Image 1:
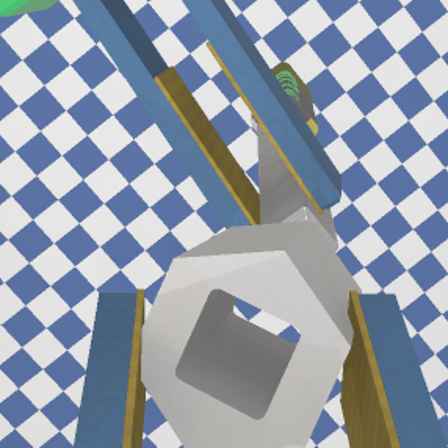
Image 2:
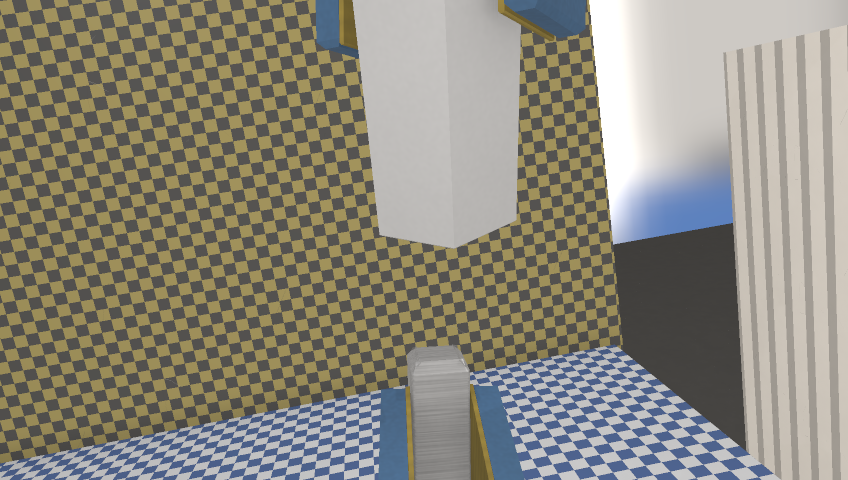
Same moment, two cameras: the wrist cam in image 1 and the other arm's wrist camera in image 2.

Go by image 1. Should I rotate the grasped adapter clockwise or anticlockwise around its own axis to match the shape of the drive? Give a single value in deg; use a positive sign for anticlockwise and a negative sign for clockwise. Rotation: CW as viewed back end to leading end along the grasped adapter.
-28.9
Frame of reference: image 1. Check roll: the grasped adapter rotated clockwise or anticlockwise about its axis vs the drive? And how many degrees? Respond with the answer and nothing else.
Anticlockwise, 28.9 degrees
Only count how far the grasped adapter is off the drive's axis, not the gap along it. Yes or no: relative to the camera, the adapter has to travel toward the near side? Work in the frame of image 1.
No
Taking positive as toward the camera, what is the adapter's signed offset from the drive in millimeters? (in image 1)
+5.1 mm
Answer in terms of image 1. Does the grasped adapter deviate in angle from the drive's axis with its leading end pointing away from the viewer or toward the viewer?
Away
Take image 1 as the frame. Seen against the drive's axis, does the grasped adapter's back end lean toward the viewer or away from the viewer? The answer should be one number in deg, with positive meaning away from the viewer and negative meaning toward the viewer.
-19.6
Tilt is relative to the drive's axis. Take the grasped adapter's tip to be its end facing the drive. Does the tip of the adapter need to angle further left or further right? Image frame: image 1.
Further left
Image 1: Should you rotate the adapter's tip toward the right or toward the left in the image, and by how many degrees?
Toward the left, 6.8°
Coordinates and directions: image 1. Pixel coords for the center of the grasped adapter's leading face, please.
(278, 295)
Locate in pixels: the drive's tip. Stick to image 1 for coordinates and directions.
(300, 247)
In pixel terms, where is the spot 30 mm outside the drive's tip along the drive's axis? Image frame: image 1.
(313, 347)
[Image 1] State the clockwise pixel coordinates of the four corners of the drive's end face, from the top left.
(266, 243), (305, 216), (334, 251), (295, 278)
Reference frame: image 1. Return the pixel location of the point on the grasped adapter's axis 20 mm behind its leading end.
(258, 324)
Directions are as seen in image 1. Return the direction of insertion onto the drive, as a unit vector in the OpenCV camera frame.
[0.02, -0.25, 0.97]
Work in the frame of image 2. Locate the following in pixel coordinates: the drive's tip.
(437, 353)
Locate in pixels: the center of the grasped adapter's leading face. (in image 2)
(443, 210)
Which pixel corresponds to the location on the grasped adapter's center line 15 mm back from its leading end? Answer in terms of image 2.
(438, 113)
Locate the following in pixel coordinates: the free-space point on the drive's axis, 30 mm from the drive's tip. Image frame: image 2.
(433, 172)
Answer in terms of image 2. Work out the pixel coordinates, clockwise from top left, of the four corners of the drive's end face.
(411, 346), (456, 343), (464, 360), (416, 363)
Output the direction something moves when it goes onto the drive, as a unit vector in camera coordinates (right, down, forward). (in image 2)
[0.02, 0.98, 0.19]
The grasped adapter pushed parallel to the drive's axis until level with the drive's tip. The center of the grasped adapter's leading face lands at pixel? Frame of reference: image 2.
(446, 367)
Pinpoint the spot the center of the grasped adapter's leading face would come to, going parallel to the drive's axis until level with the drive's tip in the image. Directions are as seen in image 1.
(273, 220)
